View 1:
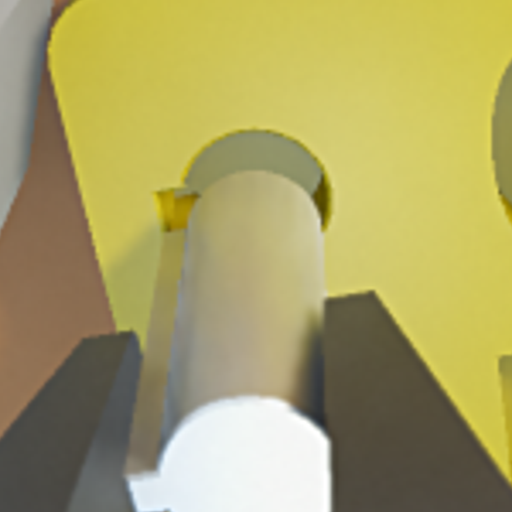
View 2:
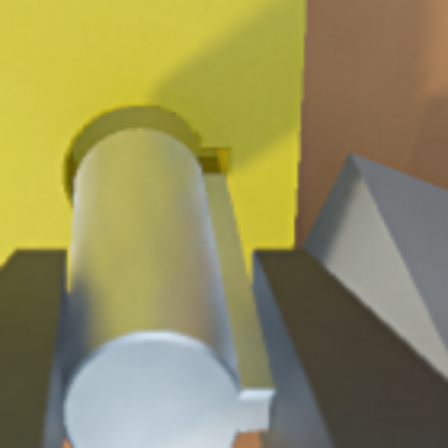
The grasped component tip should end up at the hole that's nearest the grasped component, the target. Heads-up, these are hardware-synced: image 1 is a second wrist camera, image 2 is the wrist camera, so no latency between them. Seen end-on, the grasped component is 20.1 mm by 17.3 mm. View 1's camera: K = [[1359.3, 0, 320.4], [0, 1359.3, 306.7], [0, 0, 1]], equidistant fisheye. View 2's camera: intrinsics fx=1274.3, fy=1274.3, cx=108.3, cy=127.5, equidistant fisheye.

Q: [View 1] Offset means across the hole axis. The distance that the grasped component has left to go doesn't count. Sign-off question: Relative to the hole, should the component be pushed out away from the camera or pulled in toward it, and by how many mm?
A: In toward the camera, 1.0 mm
